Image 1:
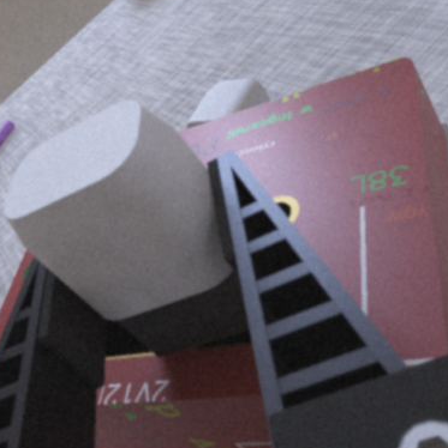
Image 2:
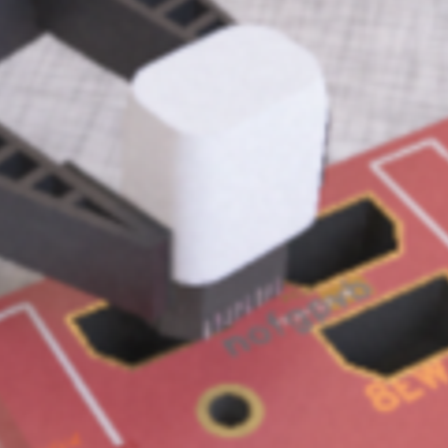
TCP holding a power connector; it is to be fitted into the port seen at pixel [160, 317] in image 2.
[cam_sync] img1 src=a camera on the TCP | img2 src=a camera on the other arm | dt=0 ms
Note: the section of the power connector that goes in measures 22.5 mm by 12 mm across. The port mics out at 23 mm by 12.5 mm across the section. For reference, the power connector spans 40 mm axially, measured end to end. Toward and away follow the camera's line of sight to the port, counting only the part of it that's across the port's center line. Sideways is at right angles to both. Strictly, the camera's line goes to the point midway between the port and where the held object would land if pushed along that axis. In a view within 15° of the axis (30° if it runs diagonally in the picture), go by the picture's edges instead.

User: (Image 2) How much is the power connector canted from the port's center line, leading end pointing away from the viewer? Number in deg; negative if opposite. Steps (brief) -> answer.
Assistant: Leading end at (215, 294)
30 mm back along its center line: (223, 136)
If it were straight, that would be at (221, 139)
The difference has a component of 3.5 px away from the viewer
At about 5.06 px/mm, that's 3.5 / 5.06 = 0.7 mm
Its tail end leans asin(0.7 / 30) = 1° that way, so its leading end points toward the viewer
Answer: -1
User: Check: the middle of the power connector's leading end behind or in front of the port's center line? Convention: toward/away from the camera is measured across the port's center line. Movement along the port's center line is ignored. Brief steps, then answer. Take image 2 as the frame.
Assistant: Image 2: leading end at (215, 294), port at (160, 317)
Image 1: leading end at (216, 309), port at (266, 306)
Let g be the gap along the axis, d the offset away from image 2's camera, and s the offset to the right in image 2
s ≈ 7.9 mm
In image 2 it looks 3.4 mm out along the axis: 0.66 g + 0.75 d - 0.02 s = 3.4
In image 1 it looks 4.6 mm out along the axis: 0.67 g - 0.27 d + 0.69 s = 4.6
Solving: g = 0.5 mm, d = 4.3 mm
Answer: Behind
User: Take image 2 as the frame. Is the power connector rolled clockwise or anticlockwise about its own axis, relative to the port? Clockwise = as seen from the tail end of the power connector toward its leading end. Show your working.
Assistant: Across its leading end, its midline runs from (155, 329) to (272, 260)
Matched to the port, that would run from (147, 321) to (280, 267)
So it's rolled about 10° anticlockwise
Answer: Anticlockwise
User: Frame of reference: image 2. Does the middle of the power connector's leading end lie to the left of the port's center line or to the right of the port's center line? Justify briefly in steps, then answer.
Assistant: Leading end at (215, 294), port at (160, 317)
Gap along the axis ≈ 0.5 mm
Pushed straight in, it lands at (215, 296)
Its miss has a component of 54.4 px to the right
Scale that way ≈ 6.89 px/mm
Offset = 54.4 / 6.89 = 7.9 mm
Answer: Right
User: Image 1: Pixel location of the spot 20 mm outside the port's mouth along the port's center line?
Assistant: (204, 231)
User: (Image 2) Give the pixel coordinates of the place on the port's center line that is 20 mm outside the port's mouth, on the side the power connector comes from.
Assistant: (160, 218)
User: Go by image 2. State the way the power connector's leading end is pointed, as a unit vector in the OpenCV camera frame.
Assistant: [-0.02, 0.72, 0.70]
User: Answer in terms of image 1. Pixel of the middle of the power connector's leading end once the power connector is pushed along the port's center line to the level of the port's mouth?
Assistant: (217, 311)
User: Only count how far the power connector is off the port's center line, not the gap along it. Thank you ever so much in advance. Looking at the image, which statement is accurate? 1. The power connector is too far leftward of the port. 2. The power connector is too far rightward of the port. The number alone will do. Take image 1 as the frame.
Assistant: 1
